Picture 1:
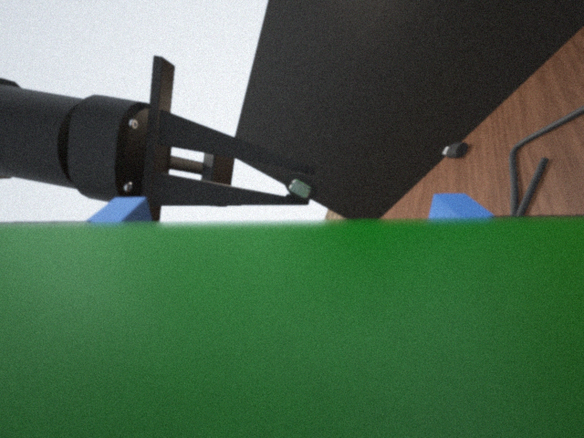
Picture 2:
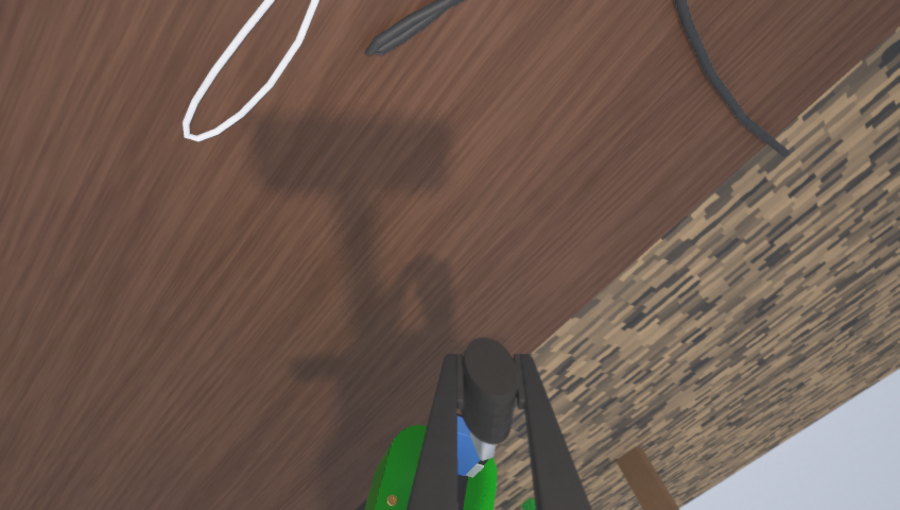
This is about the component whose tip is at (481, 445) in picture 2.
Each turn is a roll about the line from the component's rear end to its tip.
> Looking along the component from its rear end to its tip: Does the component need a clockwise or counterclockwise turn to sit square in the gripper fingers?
clockwise
